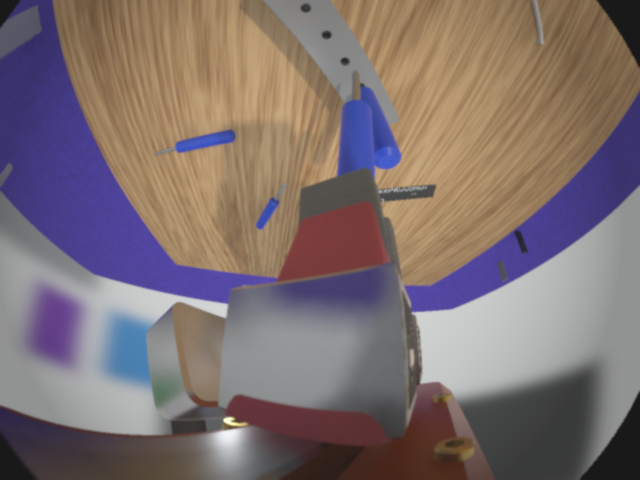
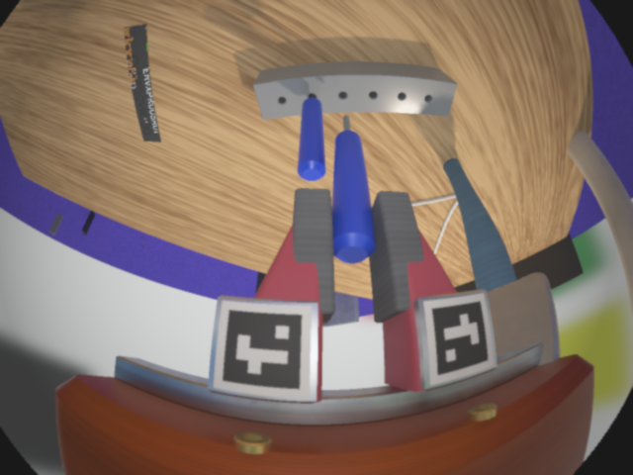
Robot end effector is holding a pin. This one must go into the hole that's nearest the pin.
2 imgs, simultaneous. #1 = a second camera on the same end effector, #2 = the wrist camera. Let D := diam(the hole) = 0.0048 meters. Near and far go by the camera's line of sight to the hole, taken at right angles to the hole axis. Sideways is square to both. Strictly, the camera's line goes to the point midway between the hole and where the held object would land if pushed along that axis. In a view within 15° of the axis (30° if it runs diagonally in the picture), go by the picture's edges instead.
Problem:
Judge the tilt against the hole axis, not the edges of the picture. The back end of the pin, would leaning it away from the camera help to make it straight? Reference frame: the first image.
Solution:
No
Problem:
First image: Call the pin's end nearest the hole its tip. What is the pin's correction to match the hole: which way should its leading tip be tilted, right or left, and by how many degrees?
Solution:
Left, 10 degrees
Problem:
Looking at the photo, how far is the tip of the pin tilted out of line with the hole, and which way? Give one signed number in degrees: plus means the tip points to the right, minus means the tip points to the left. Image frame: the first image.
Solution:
10°
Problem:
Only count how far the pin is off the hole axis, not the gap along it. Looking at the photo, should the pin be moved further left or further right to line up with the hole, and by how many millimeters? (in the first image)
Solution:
Further left, 3 mm
